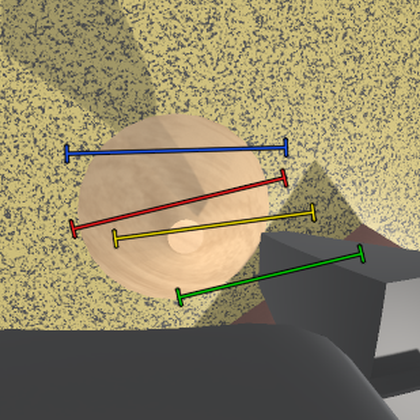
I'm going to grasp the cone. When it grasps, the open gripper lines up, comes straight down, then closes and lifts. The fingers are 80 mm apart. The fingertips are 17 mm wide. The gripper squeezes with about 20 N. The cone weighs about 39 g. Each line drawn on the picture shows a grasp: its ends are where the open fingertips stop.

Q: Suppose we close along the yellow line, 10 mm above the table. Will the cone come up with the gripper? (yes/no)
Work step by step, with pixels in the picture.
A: Open fingertips: [115, 238] and [313, 212]
Way in: a finger hits the cone at [112, 224].
Answer: no
